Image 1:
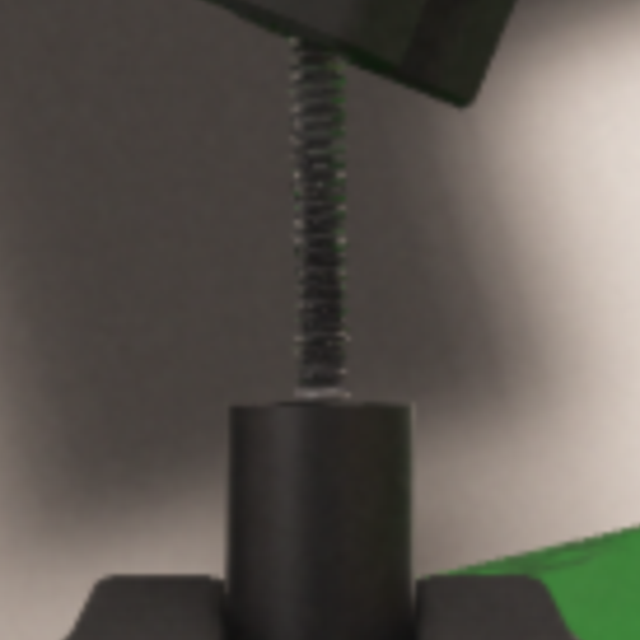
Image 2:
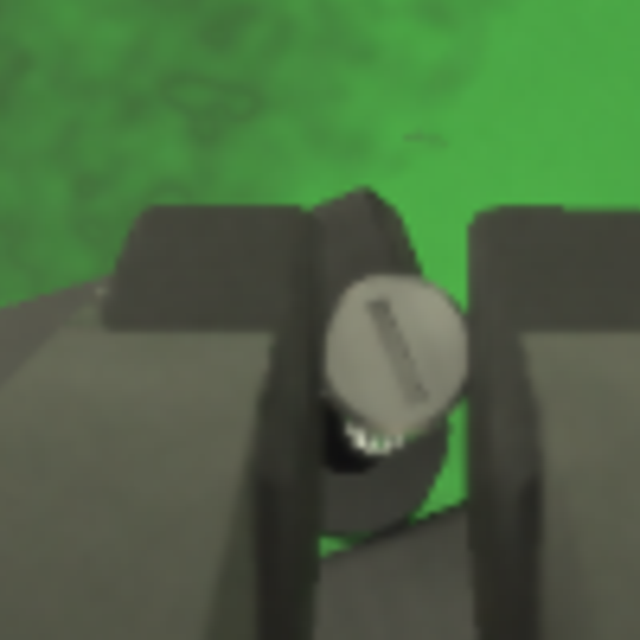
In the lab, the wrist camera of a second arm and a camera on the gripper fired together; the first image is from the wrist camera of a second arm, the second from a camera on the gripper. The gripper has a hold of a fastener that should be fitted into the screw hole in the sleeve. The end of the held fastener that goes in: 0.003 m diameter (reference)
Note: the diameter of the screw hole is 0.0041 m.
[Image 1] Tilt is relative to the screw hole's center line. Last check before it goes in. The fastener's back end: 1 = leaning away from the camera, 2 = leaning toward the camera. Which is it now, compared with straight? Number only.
1
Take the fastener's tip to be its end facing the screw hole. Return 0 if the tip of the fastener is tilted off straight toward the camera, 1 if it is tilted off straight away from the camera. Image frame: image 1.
0
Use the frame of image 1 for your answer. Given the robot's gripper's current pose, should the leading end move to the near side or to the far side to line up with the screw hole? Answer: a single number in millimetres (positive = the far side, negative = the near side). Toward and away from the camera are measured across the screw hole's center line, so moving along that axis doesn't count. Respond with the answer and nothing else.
-1.4
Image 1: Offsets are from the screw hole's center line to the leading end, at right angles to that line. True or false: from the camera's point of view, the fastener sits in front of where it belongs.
False
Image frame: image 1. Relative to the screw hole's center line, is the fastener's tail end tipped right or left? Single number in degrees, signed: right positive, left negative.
-1
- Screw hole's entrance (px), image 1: (319, 403)
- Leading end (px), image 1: (322, 398)
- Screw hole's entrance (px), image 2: (348, 429)
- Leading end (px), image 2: (378, 421)
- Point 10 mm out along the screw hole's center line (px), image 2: (345, 414)
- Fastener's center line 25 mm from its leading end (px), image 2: (395, 358)
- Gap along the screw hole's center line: 0.2 mm
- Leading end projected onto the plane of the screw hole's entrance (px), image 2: (378, 421)
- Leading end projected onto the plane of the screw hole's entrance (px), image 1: (322, 402)
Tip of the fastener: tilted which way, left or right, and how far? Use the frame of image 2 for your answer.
2° to the left
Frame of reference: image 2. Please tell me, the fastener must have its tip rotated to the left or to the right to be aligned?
To the right.
